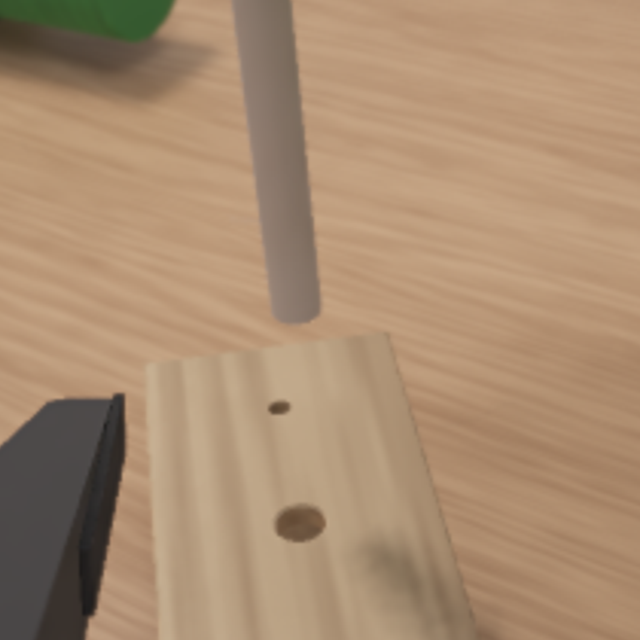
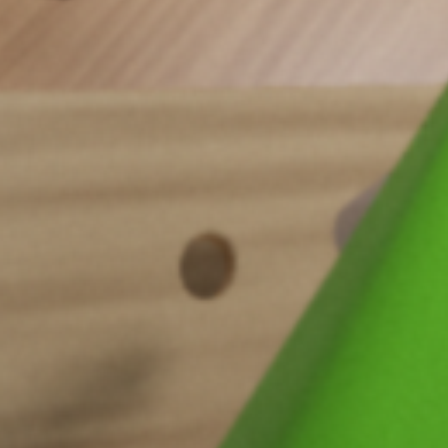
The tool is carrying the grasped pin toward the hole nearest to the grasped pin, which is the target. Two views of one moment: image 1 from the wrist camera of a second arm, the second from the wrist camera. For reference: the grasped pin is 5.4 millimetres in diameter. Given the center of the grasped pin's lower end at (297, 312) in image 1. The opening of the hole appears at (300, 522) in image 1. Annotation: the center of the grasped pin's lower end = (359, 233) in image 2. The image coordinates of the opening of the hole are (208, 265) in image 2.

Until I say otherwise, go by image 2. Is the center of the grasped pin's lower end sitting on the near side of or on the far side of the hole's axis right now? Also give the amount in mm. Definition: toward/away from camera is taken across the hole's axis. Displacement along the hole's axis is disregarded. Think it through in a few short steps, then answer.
Image 2: tip at (359, 233), hole at (208, 265)
Image 1: tip at (297, 312), hole at (300, 522)
Let g be the gap along the axis, d the offset away from image 2's camera, and s the offset downward in image 2
s ≈ 4.5 mm
In image 2 it looks 12.5 mm out along the axis: 0.34 g + 0.94 d - 0.04 s = 12.5
In image 1 it looks 21.9 mm out along the axis: 0.73 g + 0.62 d + 0.3 s = 21.9
Solving: g = 24.1 mm, d = 4.8 mm
Final answer: 4.8 mm to the far side

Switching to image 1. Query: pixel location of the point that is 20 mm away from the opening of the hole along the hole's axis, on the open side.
(285, 381)

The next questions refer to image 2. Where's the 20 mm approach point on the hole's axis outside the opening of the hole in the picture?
(279, 219)

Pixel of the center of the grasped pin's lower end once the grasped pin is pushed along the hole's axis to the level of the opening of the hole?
(264, 287)

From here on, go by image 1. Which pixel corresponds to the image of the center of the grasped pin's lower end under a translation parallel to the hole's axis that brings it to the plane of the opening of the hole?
(313, 484)

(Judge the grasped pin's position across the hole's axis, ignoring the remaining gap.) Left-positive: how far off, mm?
-2.0 mm
